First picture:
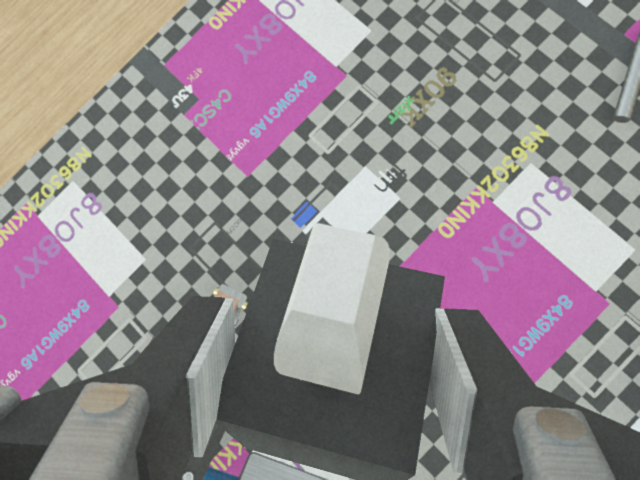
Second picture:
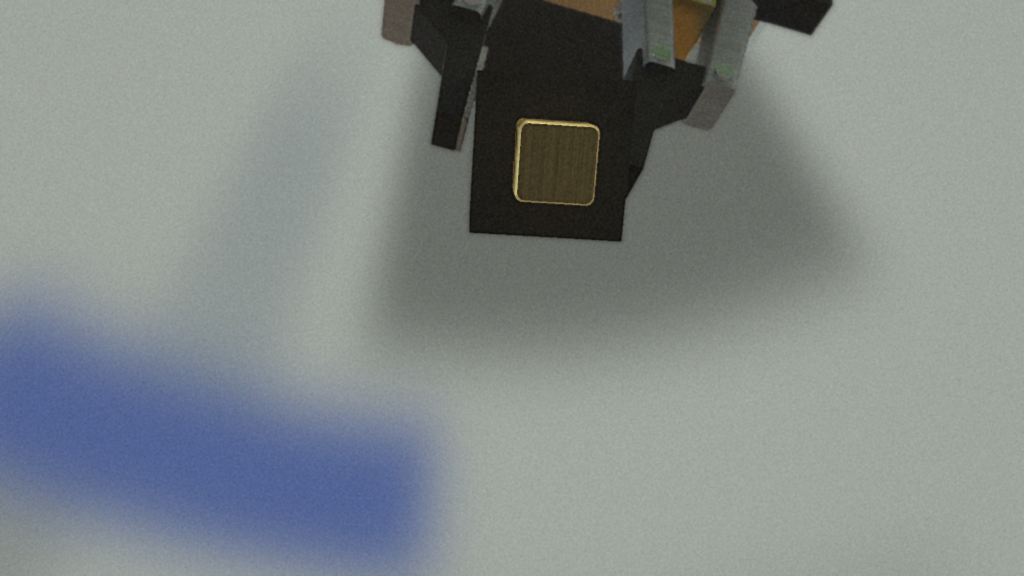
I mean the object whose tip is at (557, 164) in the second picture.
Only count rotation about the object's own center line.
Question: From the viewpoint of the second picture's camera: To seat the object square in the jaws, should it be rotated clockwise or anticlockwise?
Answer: clockwise
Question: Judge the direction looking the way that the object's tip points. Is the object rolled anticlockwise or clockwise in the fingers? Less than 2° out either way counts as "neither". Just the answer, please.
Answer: clockwise
